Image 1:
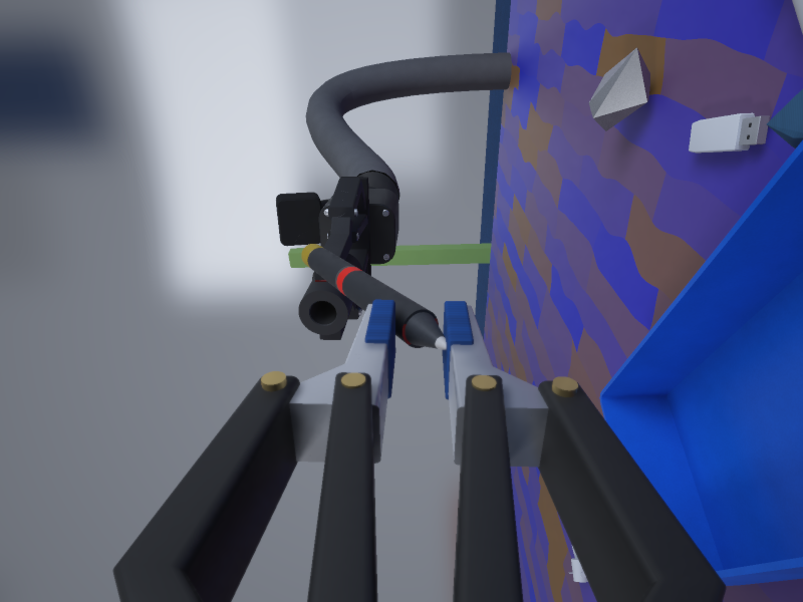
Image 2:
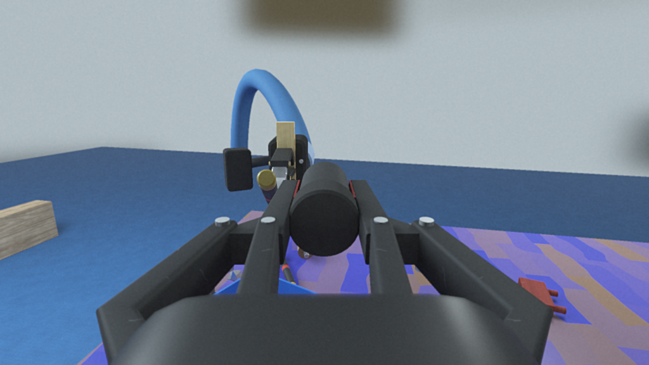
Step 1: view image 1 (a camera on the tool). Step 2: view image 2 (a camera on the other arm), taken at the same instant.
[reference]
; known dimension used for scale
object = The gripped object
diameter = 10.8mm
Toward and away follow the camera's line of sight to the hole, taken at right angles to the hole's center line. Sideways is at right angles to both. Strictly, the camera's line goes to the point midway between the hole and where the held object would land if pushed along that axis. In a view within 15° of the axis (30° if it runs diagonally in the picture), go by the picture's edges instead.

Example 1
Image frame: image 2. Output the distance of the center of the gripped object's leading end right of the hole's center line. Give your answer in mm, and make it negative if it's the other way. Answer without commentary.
-32
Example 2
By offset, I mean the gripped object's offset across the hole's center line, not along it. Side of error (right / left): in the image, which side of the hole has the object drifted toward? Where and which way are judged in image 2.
Left
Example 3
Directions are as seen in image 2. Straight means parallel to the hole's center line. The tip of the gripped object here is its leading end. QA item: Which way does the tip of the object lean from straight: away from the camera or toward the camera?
The tip leans 28° toward the camera.
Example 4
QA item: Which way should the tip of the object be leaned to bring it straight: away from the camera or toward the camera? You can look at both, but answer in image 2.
The tip should be leaned 28° away from the camera.
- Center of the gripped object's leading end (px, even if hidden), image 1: (312, 254)
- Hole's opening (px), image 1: (323, 313)
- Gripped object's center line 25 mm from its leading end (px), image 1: (328, 265)
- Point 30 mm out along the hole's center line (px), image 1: (310, 343)
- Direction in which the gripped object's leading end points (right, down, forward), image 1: [-0.44, -0.27, 0.86]
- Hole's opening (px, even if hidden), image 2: (324, 183)
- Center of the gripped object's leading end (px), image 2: (266, 178)
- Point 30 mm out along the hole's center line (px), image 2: (325, 170)
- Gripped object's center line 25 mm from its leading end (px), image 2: (268, 186)
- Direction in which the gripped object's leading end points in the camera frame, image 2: [0.12, -0.19, -0.97]
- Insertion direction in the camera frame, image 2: [-0.01, 0.28, -0.96]
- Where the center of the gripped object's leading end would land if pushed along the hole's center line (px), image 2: (263, 181)
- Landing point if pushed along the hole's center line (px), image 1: (315, 249)
